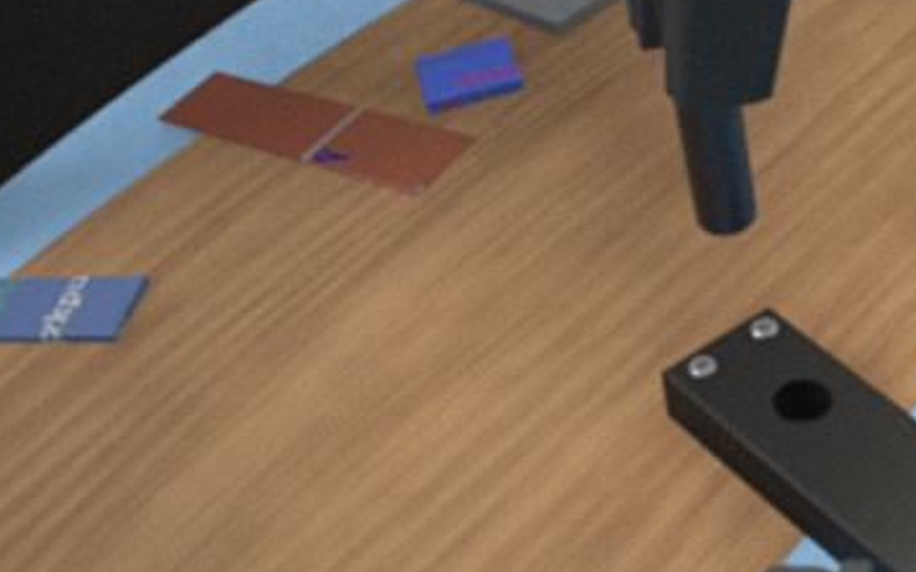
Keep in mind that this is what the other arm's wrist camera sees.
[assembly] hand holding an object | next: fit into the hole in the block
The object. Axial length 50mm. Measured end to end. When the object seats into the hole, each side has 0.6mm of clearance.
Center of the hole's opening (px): [802, 400]
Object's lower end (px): [726, 213]
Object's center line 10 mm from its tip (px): [718, 166]
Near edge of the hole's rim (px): [804, 422]
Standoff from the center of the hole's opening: 44 mm
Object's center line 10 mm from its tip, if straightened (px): [722, 159]
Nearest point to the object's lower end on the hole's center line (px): [791, 196]
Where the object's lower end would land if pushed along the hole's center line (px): [746, 417]

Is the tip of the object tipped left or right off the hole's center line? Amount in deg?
Right, 3°

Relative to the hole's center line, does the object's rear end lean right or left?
Left

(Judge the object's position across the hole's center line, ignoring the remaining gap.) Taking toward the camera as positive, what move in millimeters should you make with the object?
-3 mm

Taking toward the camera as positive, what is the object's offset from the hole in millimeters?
3 mm

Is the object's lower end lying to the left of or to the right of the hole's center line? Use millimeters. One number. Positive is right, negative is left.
-10

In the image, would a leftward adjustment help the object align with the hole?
No

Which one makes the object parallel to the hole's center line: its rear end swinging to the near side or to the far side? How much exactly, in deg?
Far side, 8°

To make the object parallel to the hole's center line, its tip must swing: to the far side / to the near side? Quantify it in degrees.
Near side, 8°
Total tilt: 9°
